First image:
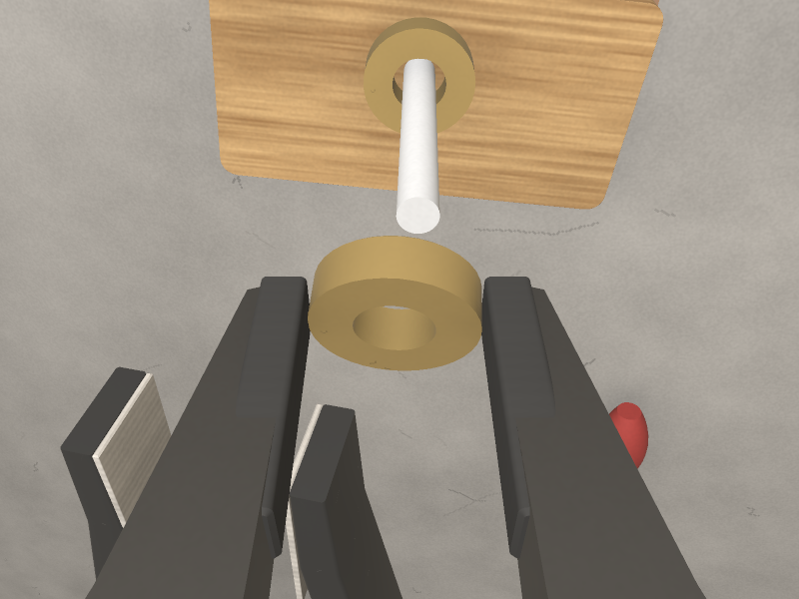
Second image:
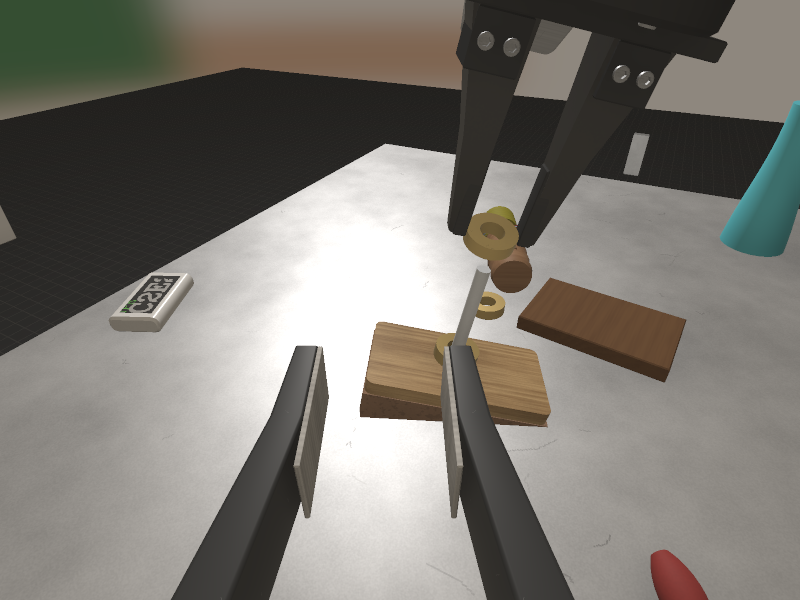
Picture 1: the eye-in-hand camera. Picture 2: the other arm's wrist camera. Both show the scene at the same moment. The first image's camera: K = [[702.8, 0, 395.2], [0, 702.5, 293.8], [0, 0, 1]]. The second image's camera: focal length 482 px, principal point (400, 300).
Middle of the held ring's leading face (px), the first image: (397, 287)
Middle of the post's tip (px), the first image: (418, 215)
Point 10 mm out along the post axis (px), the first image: (417, 259)
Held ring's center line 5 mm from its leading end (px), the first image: (395, 320)
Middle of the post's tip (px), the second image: (483, 269)
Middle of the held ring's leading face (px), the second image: (488, 242)
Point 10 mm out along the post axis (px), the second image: (490, 248)
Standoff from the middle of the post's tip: 13.6 mm
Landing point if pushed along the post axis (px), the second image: (478, 270)
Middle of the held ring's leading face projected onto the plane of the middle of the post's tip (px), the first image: (400, 225)
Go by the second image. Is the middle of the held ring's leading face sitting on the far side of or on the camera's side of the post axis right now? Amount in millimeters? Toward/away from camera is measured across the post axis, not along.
Camera's side, 2.3 mm
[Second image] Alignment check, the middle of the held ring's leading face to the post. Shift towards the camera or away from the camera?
Away
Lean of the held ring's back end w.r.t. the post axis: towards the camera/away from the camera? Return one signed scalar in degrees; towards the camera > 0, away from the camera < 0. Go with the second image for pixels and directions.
16
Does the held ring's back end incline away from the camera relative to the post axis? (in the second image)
No
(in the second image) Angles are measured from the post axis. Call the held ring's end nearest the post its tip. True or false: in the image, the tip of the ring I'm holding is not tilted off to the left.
False
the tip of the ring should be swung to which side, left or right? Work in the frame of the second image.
right
